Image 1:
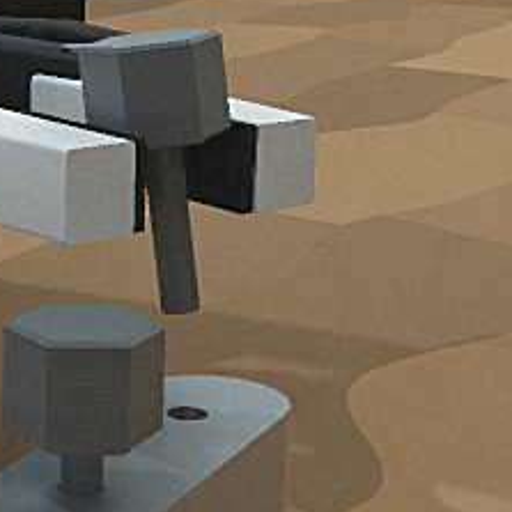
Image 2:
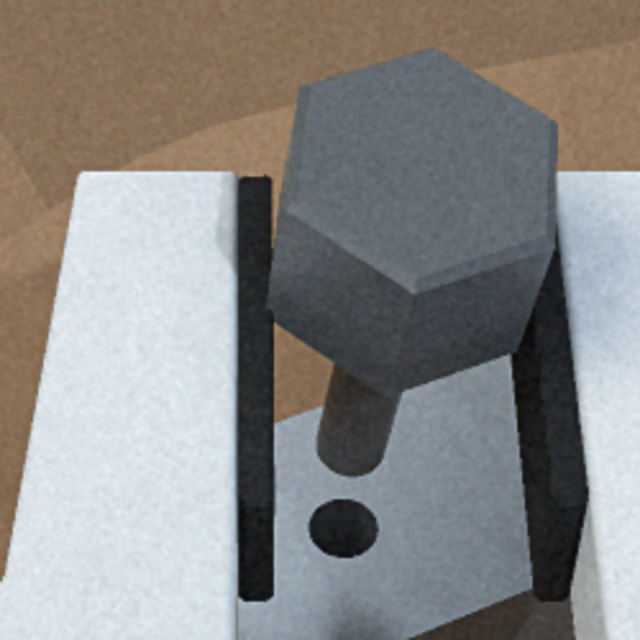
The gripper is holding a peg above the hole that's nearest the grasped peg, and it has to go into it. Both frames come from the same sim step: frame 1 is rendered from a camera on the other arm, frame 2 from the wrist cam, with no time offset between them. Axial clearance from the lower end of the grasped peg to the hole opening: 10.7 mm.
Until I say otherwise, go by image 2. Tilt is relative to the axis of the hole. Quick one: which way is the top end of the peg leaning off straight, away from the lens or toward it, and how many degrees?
Toward the lens, 6°
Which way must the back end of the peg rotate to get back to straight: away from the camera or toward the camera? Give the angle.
Away from the camera, 6°
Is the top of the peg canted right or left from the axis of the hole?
right
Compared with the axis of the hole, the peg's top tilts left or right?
right
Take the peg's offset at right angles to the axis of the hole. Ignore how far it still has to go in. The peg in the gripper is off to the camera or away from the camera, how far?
To the camera, 1 mm.
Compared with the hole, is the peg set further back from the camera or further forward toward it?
Further forward
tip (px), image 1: (181, 309)
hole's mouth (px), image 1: (187, 413)
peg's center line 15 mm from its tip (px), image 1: (164, 166)
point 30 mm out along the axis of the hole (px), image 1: (196, 126)
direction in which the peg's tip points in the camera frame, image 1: [0.12, 0.99, 0.11]
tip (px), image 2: (350, 445)
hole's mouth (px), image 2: (343, 528)
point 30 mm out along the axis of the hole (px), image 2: (360, 207)
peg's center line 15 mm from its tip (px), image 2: (386, 307)
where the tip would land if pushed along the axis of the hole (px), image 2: (344, 547)
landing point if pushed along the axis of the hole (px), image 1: (178, 410)
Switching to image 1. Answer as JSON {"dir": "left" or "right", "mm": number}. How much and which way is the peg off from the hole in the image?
{"dir": "left", "mm": 1}
